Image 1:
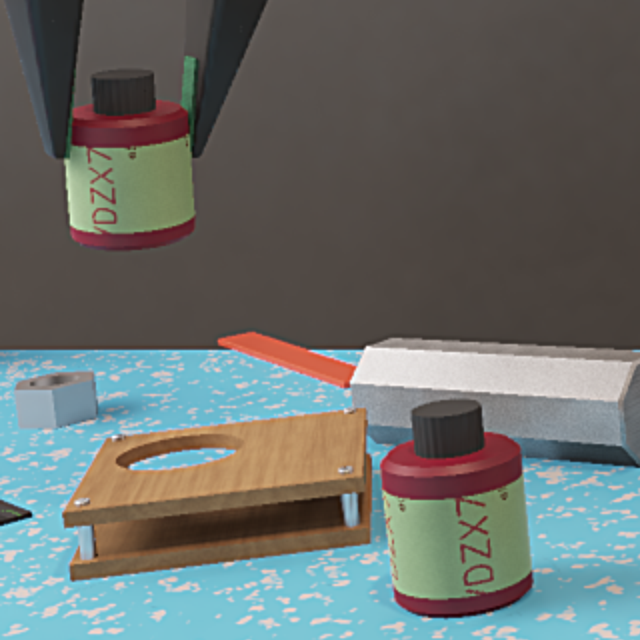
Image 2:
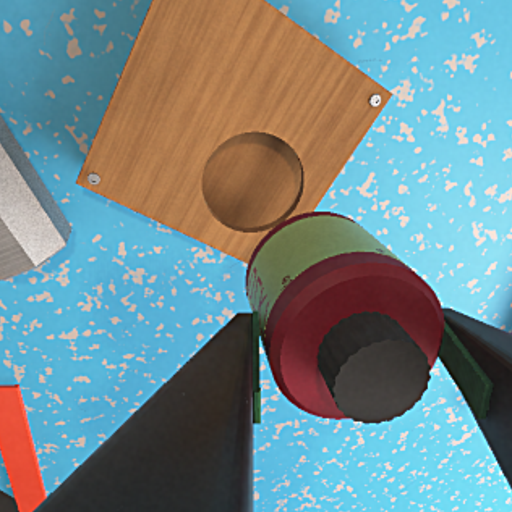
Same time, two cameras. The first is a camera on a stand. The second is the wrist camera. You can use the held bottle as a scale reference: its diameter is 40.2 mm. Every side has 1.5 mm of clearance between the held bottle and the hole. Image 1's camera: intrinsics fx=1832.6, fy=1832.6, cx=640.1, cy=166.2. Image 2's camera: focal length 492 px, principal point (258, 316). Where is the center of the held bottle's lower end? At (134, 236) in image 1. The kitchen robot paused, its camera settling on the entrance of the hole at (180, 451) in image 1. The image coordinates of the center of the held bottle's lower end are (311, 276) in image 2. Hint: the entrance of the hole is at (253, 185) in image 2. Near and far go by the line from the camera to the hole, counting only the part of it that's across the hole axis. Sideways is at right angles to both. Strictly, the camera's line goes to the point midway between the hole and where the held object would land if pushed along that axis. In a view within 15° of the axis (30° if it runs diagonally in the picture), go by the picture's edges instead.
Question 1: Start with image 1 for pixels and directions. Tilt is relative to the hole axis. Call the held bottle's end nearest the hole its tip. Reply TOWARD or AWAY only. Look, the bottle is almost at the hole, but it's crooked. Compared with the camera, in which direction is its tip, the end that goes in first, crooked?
AWAY

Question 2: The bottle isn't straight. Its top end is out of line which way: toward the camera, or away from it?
toward

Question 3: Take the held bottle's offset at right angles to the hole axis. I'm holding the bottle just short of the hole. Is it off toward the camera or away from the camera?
It's off toward the camera.

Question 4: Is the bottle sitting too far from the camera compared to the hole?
No

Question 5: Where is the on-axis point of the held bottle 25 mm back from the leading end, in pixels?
(129, 164)

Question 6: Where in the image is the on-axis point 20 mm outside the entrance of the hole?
(173, 394)

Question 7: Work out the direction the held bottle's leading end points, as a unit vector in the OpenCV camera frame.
[0.01, 0.97, 0.22]

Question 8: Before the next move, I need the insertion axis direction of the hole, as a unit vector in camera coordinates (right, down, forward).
[0.09, 0.99, 0.12]

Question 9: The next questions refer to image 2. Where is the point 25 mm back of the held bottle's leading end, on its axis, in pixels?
(336, 314)

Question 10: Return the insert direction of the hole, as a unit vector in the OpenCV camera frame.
[-0.15, -0.56, 0.81]

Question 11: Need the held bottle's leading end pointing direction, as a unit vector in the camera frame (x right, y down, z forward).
[-0.16, -0.45, 0.88]

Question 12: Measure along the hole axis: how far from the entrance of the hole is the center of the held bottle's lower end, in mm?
76 mm

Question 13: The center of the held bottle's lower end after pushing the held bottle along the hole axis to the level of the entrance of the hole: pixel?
(269, 187)

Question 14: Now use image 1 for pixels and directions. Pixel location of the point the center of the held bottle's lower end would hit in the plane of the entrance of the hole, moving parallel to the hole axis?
(160, 455)

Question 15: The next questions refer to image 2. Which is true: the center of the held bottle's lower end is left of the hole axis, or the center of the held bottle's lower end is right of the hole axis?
Right

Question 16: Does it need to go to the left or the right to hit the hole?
left

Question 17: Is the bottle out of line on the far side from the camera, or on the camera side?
On the far side from the camera, 4 mm.

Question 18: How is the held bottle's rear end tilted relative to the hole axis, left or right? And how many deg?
Right, 3°

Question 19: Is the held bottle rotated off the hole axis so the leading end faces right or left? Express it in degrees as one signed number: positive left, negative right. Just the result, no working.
3
